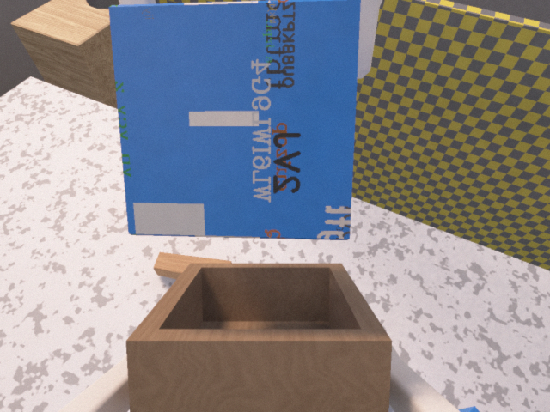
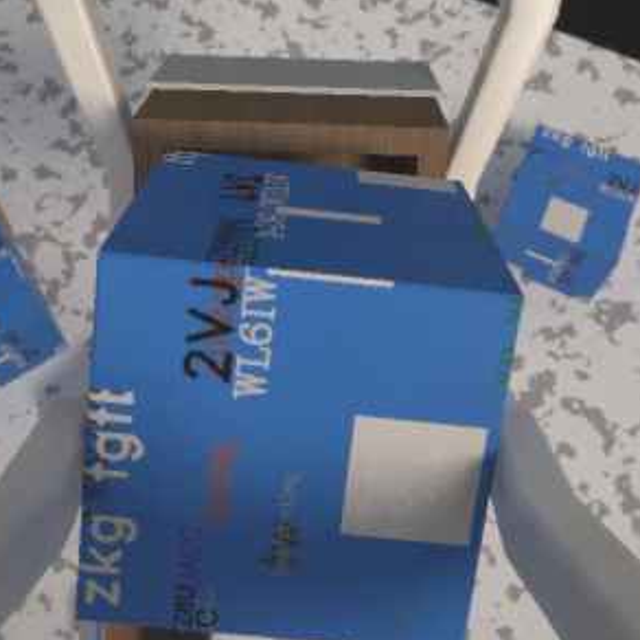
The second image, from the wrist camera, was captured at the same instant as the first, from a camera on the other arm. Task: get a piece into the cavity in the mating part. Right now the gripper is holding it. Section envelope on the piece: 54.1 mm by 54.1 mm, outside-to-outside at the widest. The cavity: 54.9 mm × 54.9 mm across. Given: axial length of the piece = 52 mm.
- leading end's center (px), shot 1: (252,213)
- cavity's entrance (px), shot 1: (263,291)
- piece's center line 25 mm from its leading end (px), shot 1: (251,133)
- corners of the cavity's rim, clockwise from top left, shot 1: (201,267), (329,267), (361,329), (158,329)
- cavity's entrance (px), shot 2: (287,268)
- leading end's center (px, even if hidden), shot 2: (299,301)
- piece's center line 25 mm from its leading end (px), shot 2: (295,365)
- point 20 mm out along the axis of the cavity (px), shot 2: (284,313)
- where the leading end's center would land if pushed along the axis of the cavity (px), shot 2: (302,239)
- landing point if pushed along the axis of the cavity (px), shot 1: (253,299)

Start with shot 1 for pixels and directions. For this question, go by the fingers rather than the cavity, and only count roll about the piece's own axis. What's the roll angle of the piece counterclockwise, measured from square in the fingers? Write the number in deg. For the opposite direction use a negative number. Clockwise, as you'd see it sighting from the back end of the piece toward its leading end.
-5.4

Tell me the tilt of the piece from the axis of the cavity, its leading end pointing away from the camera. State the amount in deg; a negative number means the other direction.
4.2

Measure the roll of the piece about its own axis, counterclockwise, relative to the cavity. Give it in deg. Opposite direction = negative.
-4.6

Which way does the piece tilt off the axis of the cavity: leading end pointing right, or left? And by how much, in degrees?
0.2 degrees right

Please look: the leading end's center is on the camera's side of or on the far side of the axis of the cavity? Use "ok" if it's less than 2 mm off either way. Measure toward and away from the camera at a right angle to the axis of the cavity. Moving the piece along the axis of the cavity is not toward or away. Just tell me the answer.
camera's side

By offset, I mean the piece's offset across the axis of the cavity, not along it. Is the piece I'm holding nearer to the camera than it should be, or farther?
It's nearer than it should be.

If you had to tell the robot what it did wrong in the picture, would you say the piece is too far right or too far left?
I'd say it's too far left.

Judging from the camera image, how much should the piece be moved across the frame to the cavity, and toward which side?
3.5 mm toward the right
